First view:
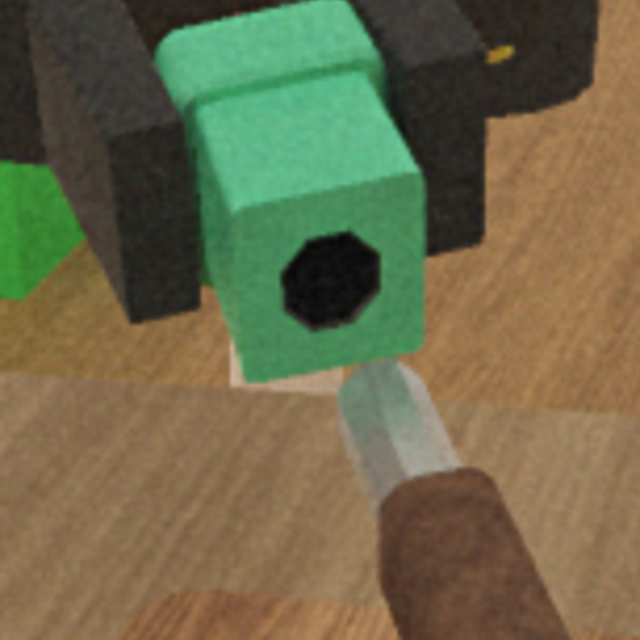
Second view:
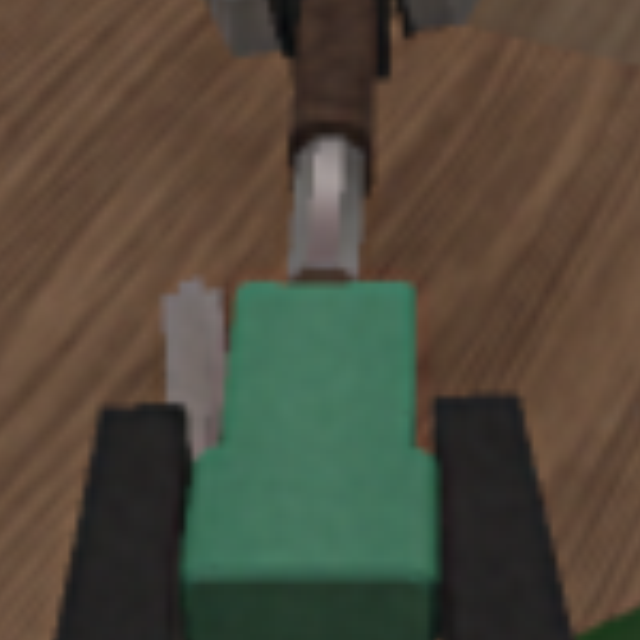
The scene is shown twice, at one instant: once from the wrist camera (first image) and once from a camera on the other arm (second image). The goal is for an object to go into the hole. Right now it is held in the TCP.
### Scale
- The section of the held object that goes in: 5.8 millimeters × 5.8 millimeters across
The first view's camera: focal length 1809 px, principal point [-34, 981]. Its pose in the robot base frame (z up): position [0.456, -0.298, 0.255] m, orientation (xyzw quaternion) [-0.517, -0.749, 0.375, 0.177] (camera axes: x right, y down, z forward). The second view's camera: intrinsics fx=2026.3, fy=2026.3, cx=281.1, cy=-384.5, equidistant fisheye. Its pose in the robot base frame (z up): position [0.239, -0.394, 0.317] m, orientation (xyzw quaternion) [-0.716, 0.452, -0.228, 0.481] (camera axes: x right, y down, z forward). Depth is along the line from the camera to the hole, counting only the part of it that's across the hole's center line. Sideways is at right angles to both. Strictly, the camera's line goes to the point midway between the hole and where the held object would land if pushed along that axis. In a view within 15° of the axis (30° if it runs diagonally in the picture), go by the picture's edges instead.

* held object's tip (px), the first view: [377, 398]
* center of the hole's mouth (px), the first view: [330, 282]
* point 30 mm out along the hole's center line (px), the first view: [428, 508]
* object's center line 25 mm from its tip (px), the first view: [467, 609]
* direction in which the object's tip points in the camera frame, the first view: [-0.06, -0.72, 0.69]
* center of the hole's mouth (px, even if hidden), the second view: [328, 350]
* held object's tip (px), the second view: [323, 290]
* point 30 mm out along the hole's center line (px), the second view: [340, 125]
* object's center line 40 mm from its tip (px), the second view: [338, 28]
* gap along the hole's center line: 11 mm
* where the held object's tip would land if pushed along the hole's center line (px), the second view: [317, 381]
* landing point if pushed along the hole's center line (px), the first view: [344, 322]
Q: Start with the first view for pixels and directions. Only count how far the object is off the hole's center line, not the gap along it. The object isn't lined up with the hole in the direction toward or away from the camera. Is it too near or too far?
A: Too far
